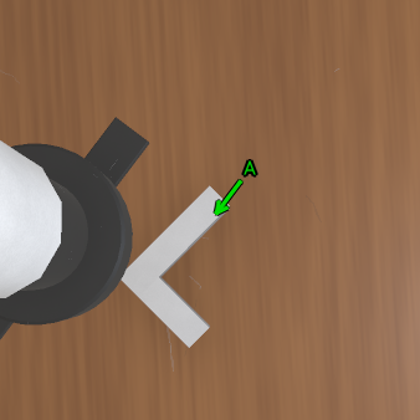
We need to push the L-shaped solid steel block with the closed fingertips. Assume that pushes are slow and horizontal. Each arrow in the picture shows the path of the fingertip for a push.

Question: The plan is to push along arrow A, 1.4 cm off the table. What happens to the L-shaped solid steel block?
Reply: It slides along with almost no turn.
